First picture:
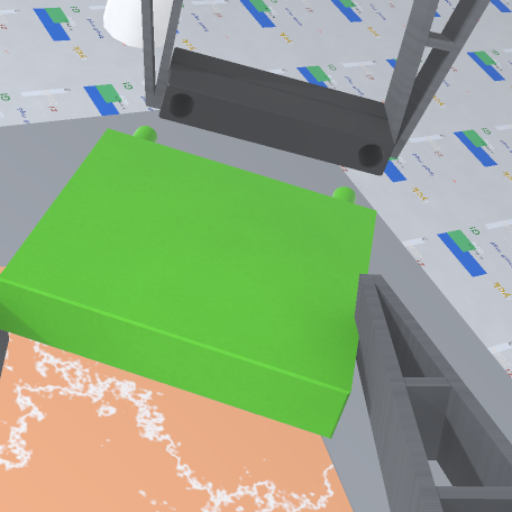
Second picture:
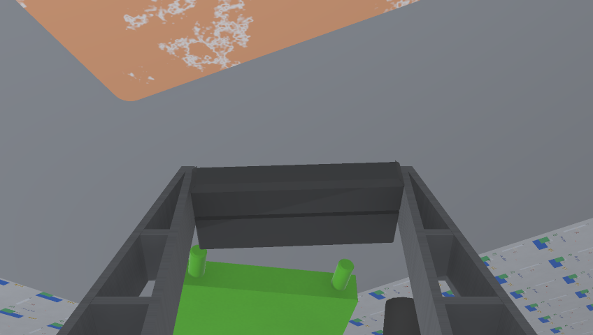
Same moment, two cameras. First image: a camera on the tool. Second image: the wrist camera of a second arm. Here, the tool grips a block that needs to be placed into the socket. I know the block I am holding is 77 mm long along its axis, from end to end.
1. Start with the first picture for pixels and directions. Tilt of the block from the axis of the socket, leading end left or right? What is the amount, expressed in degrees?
Right, 9°
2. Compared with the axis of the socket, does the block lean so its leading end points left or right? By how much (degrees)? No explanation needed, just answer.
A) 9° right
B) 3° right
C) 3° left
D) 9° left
A
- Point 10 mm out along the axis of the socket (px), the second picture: (296,254)
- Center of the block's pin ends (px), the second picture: (273,257)
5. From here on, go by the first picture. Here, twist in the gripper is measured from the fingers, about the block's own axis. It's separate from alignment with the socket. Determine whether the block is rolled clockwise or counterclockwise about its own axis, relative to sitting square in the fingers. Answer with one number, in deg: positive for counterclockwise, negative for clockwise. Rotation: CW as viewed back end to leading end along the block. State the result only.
-13
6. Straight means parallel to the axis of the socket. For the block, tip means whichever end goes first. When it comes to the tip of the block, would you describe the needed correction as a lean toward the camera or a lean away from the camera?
Toward
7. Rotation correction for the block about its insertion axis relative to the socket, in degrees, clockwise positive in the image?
+2
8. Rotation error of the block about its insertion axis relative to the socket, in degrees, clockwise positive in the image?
-2
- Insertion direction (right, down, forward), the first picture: [0.08, -0.54, 0.84]
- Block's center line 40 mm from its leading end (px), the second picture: (257,321)
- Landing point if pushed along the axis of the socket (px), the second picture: (273,226)
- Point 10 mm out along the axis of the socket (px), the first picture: (277,149)
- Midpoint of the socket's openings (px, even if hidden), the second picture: (296,234)
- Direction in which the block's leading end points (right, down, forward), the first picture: [0.25, -0.51, 0.82]
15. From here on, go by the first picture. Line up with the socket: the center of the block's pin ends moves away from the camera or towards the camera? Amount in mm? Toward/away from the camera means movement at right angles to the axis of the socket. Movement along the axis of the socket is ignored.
Towards, 1.2 mm
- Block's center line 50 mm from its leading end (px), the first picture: (198,276)
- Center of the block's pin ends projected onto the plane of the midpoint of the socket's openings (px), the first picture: (245,136)
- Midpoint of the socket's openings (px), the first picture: (276,131)
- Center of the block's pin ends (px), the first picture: (244,165)
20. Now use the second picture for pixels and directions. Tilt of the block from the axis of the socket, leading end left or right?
Right
